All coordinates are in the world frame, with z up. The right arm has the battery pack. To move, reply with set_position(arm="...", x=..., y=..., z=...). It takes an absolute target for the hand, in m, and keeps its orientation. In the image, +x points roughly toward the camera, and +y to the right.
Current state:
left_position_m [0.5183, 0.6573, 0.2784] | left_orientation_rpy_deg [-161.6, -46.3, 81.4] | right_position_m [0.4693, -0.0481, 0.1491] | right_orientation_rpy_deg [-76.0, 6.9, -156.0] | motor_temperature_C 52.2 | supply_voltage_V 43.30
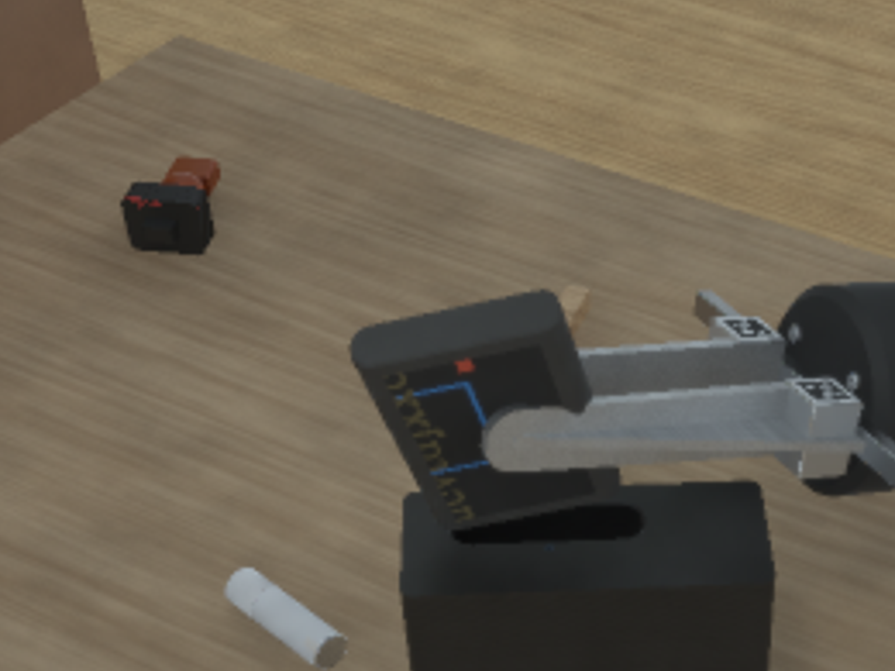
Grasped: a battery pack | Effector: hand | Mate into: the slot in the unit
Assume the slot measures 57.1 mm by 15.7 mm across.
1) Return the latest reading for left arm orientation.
[-161.6, -46.3, 81.4]
